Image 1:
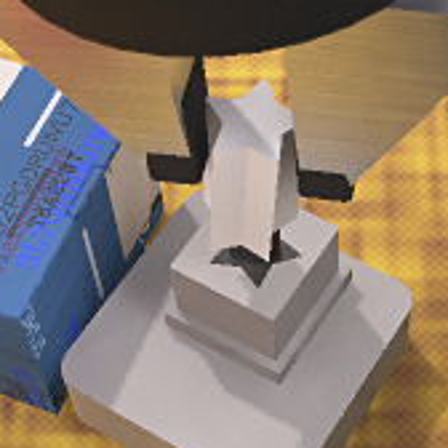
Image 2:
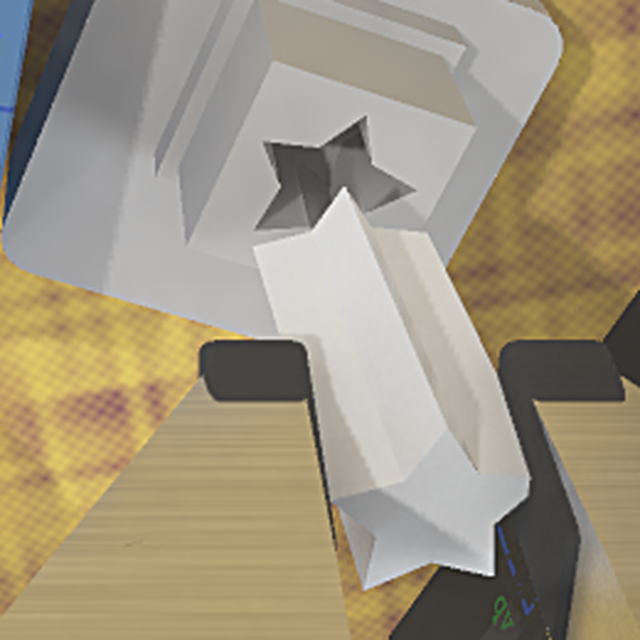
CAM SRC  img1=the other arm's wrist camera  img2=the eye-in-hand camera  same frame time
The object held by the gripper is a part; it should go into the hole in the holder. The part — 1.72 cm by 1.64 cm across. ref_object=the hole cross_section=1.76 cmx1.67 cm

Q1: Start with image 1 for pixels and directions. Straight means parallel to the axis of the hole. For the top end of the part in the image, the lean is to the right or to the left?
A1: right
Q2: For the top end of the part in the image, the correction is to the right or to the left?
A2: left
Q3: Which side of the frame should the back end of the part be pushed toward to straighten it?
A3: Left
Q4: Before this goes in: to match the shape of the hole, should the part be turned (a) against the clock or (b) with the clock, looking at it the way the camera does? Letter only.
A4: b
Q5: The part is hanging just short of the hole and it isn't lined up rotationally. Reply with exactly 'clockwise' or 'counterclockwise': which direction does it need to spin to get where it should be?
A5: clockwise
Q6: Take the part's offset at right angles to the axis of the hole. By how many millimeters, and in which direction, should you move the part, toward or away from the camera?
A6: 1.4 mm away from the camera
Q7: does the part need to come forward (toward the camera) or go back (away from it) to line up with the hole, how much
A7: back, 1.4 mm
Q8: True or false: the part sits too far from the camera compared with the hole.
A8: False
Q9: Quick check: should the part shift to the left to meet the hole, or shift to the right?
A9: It should shift to the right.
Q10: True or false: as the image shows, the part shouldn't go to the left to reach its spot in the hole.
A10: True
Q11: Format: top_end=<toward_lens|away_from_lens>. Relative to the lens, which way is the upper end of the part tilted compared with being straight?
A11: top_end=toward_lens
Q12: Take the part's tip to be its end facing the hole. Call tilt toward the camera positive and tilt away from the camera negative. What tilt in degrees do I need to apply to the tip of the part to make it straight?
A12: +3°
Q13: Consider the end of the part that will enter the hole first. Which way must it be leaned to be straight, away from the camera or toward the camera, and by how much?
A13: Toward the camera, 3°
